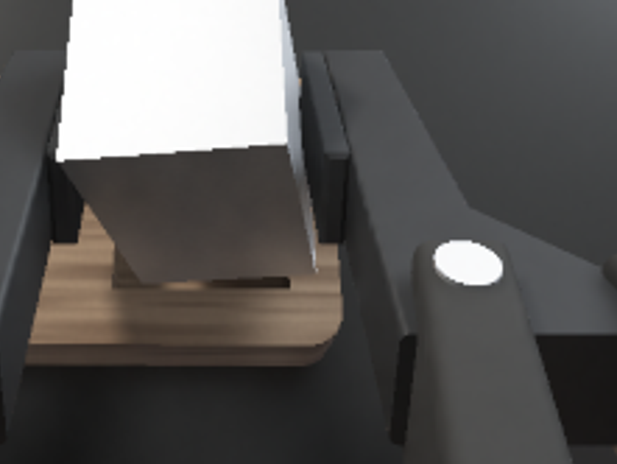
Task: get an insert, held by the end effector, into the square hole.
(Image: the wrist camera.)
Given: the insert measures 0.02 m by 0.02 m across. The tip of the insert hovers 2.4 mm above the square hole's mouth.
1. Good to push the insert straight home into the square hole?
Not yet. Tilt the insert's tail end 10° to the right and 2° nearer to the camera, pivoting on its tip. Shift the insert 3 mm to the left. Then guide it straight in.
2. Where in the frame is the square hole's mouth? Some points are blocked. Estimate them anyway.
(201, 202)
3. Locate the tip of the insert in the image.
(226, 195)
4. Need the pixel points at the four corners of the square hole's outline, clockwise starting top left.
(120, 124), (281, 124), (290, 289), (111, 288)
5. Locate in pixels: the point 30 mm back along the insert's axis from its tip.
(178, 68)
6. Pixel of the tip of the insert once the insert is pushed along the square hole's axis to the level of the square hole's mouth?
(226, 202)
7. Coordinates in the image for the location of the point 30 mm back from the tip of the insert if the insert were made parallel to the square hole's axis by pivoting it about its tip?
(235, 79)
